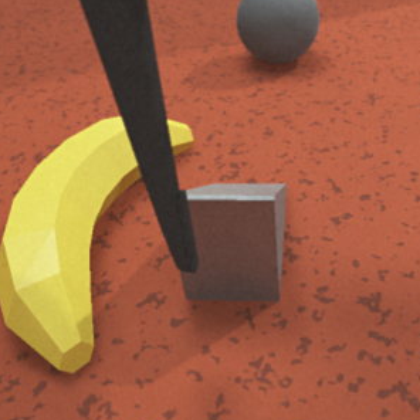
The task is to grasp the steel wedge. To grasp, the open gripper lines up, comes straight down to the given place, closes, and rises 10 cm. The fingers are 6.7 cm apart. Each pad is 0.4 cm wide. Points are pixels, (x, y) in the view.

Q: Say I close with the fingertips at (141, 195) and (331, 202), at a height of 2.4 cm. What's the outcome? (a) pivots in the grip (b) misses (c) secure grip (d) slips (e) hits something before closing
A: c
